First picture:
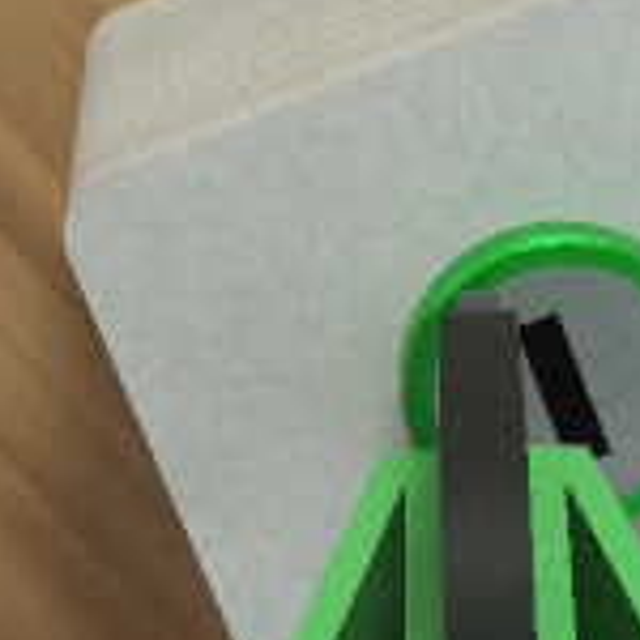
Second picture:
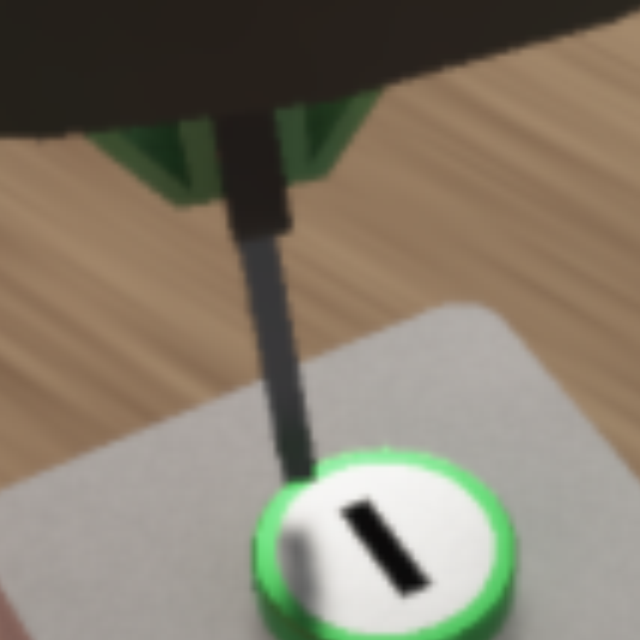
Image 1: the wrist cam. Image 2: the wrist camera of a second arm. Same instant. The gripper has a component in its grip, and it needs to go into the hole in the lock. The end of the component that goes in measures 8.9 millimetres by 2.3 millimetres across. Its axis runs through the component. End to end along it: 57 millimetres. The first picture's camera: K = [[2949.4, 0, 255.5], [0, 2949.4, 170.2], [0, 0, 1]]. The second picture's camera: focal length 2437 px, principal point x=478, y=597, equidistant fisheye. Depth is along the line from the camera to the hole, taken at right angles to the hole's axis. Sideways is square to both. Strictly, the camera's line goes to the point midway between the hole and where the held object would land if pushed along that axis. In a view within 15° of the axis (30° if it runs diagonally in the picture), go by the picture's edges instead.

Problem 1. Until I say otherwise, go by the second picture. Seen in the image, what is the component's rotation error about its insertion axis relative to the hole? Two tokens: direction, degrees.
clockwise 18
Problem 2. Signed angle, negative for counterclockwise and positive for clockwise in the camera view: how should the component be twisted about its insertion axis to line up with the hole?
-18°
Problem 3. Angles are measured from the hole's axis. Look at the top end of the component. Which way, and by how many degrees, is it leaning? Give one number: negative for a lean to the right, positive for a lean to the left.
+5°
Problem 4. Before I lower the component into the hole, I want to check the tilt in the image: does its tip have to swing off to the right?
No
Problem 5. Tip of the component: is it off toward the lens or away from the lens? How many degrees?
Away from the lens, 3°
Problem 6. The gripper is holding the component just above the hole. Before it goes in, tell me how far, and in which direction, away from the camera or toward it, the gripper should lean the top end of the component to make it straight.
3 degrees, away from the camera
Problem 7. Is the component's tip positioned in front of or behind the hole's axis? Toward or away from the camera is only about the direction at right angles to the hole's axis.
Behind
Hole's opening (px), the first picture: x=563, y=390
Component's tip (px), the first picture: x=477, y=314
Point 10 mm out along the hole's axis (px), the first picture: x=587, y=452
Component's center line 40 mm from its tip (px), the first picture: x=490, y=633
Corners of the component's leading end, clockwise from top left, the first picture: x=455, y=292, x=498, y=291, x=499, y=336, x=457, y=338
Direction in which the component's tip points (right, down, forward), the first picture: [0.06, -0.29, 0.96]
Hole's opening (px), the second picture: x=384, y=547
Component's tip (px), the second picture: x=295, y=463
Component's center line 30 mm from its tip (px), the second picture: x=237, y=140
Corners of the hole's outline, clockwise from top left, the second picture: x=335, y=509, x=367, y=495, x=435, y=585, x=401, y=600
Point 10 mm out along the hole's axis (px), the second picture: x=383, y=447
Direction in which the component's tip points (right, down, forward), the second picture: [0.06, 0.59, 0.81]
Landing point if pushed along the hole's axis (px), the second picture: x=297, y=494
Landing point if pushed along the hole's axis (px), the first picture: x=472, y=297
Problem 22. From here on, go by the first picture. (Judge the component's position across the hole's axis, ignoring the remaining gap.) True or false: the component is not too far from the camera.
True
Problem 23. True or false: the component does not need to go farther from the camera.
False
